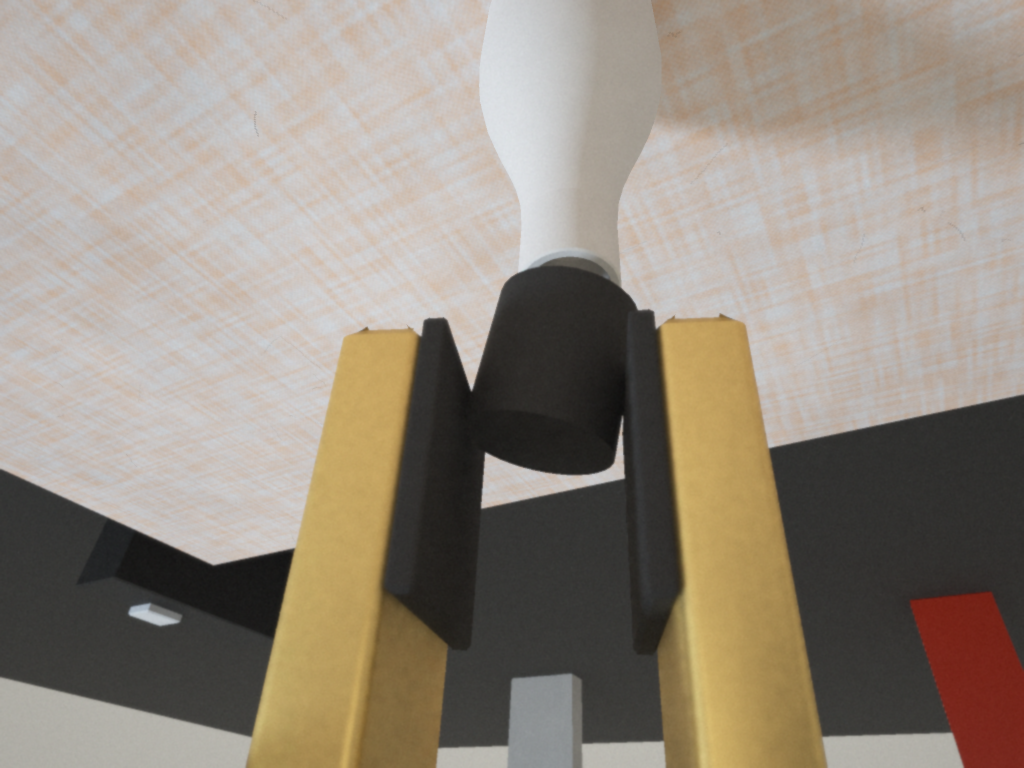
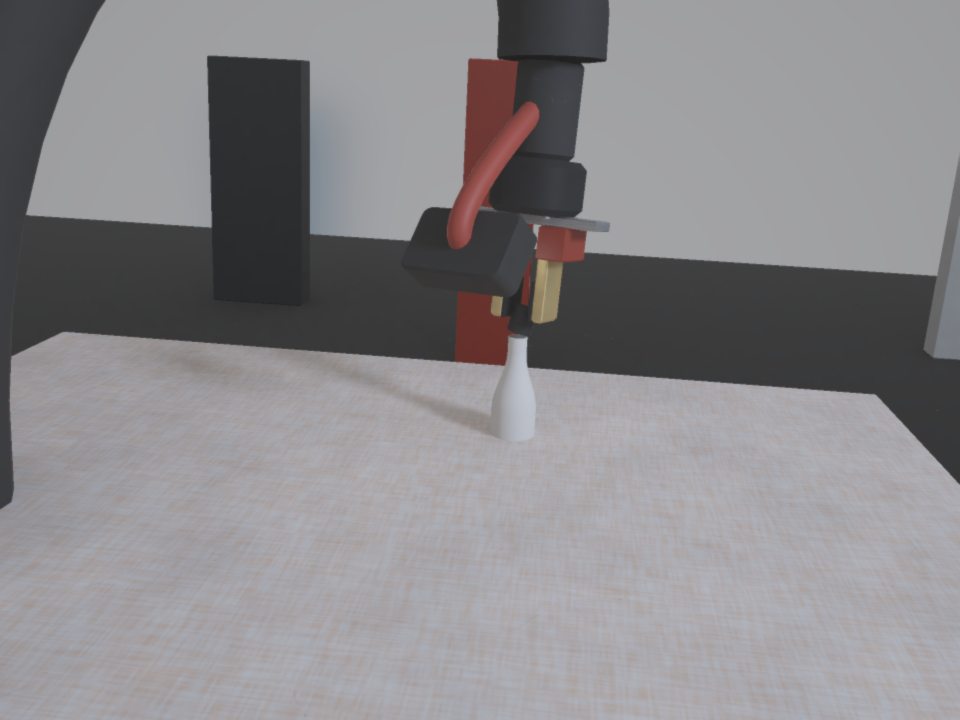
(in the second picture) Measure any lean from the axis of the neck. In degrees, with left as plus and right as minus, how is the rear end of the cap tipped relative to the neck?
-14°
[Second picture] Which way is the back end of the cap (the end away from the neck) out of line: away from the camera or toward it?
Away from the camera
